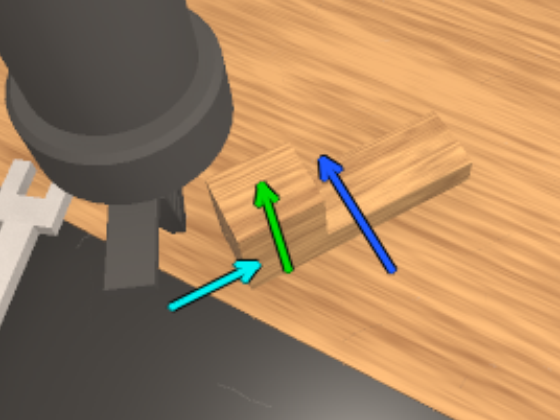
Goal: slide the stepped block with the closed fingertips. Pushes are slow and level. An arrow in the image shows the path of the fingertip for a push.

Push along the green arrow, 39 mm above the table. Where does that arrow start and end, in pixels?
From (288, 269) to (261, 185)

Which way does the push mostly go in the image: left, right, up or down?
up

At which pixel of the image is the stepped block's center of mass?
(318, 200)

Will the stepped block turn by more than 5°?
Yes.
